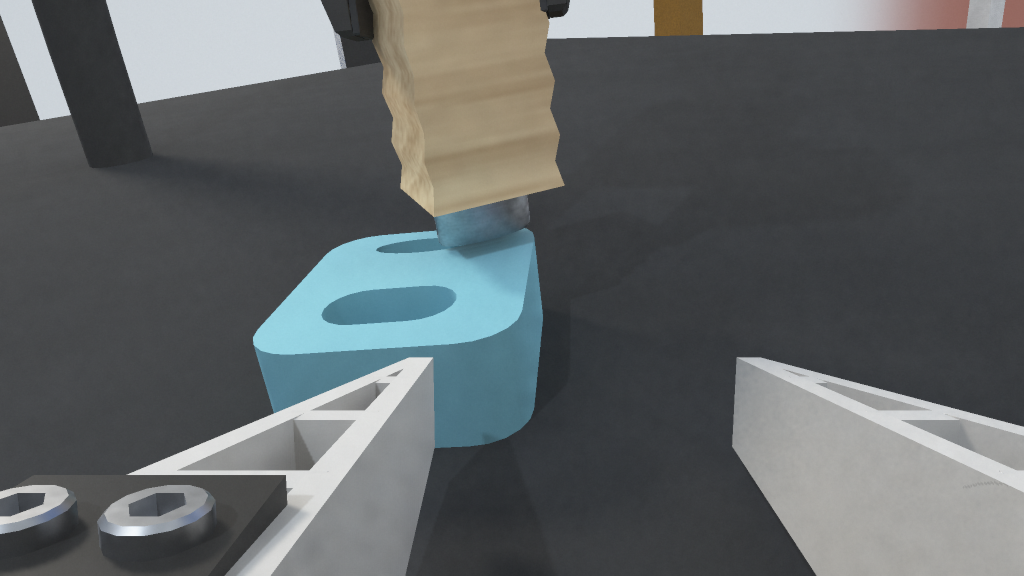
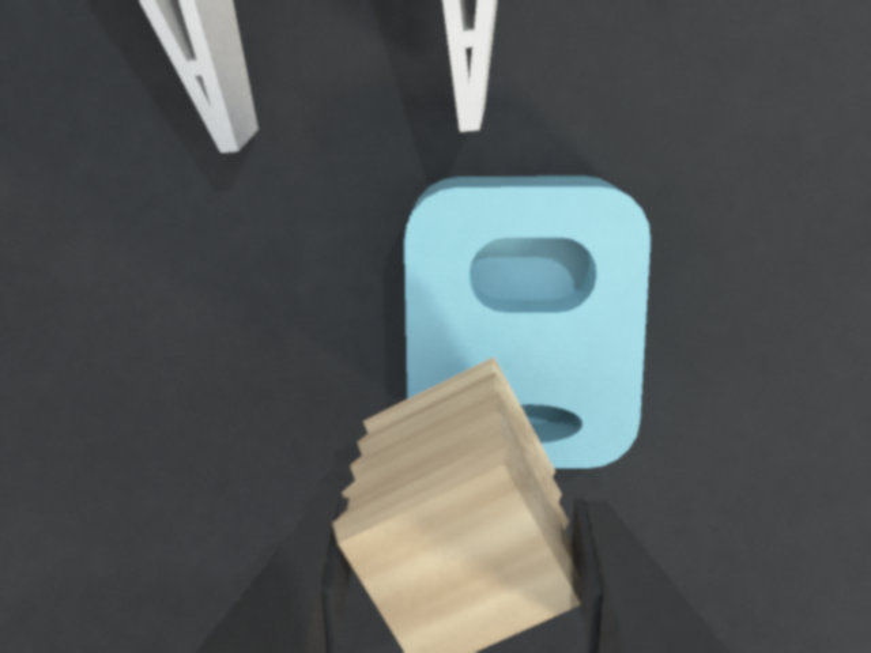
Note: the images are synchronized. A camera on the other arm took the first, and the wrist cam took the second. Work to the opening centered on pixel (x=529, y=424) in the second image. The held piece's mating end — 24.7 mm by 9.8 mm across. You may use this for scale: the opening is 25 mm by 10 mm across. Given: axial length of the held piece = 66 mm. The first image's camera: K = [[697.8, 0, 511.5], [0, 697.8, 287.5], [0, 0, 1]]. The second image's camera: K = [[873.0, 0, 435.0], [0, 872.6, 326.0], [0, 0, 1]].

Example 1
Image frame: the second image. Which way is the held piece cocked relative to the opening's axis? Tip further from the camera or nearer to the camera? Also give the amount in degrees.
Further, 1°
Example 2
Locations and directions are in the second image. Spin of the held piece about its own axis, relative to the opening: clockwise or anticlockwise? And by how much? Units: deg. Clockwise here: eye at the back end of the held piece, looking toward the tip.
Anticlockwise, 28°
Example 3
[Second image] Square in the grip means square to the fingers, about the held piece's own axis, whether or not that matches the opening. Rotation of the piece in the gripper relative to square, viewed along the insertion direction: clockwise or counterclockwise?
Counterclockwise
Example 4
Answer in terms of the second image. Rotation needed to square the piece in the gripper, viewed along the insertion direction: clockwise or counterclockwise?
Clockwise
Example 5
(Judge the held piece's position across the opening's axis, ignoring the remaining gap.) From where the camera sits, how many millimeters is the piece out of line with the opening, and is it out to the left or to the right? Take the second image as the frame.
16 mm, to the left
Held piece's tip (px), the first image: (485, 234)
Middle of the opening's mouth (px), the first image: (423, 245)
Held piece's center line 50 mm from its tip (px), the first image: (455, 24)
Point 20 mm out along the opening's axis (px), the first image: (409, 168)
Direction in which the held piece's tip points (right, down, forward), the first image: [0.12, 0.90, 0.41]
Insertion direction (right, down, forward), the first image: [0.12, 0.91, 0.39]
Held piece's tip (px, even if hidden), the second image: (459, 426)
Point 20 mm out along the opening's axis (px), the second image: (536, 459)
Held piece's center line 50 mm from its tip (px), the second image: (460, 526)
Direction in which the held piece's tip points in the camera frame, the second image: [0.03, -0.25, 0.97]
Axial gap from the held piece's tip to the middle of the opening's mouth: 2 mm
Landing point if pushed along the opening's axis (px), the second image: (459, 423)
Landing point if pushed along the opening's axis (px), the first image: (486, 240)
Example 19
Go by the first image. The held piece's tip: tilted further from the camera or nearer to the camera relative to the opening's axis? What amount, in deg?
Further, 1°
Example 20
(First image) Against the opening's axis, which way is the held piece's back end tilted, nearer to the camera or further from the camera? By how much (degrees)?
Nearer, 1°
